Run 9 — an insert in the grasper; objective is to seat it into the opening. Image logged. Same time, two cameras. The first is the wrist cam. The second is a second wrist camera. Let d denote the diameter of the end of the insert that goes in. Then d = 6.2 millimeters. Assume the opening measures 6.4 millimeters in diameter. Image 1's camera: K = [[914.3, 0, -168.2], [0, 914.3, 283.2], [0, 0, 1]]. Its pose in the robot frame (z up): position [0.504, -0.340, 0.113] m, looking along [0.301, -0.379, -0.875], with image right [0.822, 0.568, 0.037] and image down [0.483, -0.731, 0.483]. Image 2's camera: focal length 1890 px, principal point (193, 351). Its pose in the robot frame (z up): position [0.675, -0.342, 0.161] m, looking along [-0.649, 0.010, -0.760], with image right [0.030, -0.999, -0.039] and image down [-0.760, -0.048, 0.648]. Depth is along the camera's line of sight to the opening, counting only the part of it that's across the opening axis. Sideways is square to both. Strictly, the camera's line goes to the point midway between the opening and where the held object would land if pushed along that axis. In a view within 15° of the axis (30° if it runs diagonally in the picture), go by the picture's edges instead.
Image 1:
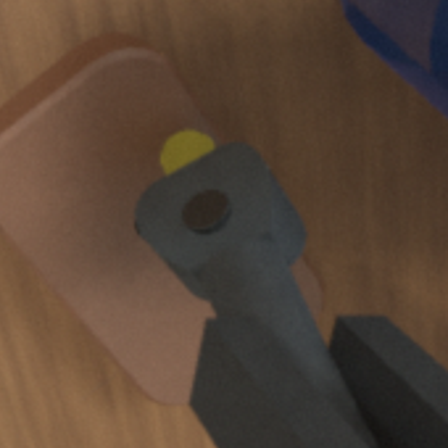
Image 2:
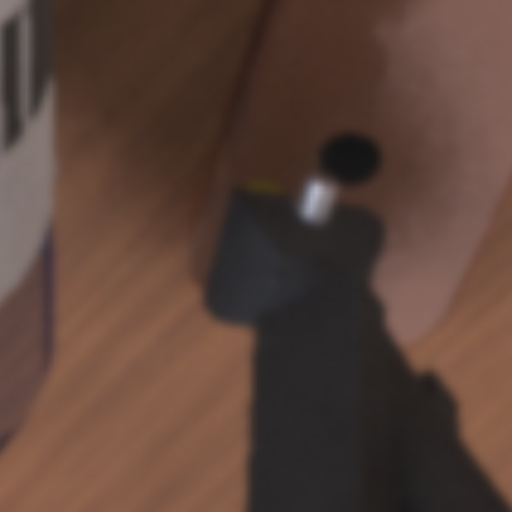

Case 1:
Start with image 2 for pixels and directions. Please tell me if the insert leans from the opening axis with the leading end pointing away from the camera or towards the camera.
Away
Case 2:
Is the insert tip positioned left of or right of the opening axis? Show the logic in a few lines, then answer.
Leading end at (256, 204), opening at (350, 159)
Gap along the axis ≈ 0.9 mm
Pushed straight in, it lands at (256, 198)
Its miss has a component of 94.1 px left
Scale that way ≈ 10.15 px/mm
Offset = 94.1 / 10.15 = 9.3 mm
=> Left
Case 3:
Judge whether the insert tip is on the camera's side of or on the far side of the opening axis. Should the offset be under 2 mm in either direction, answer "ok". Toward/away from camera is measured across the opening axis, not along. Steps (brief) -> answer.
Image 2: leading end at (256, 204), opening at (350, 159)
Image 1: leading end at (183, 146), opening at (159, 219)
Let g be the gap along the axis, d the offset away from image 2's camera, and s the offset to the right in image 2
s ≈ -9.3 mm
In image 2 it looks 3.9 mm out along the axis: 0.57 g + 0.82 d + 0.04 s = 3.9
In image 1 it looks -5.4 mm out along the axis: 0.54 g - 0.81 d + 0.24 s = -5.4
Solving: g = 1.0 mm, d = 4.5 mm
=> Far side
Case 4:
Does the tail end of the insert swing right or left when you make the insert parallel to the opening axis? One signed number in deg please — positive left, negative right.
16
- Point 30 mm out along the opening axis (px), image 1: (265, 347)
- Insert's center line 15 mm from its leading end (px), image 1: (224, 232)
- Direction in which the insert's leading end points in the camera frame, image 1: [-0.04, -0.74, 0.67]
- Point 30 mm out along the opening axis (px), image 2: (358, 362)
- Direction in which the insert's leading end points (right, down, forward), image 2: [-0.23, -0.48, 0.85]
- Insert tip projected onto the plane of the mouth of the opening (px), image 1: (180, 143)
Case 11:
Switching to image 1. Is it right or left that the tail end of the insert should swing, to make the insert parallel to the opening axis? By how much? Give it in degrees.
13° right
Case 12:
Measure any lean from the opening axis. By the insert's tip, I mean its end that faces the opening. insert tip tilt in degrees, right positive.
13
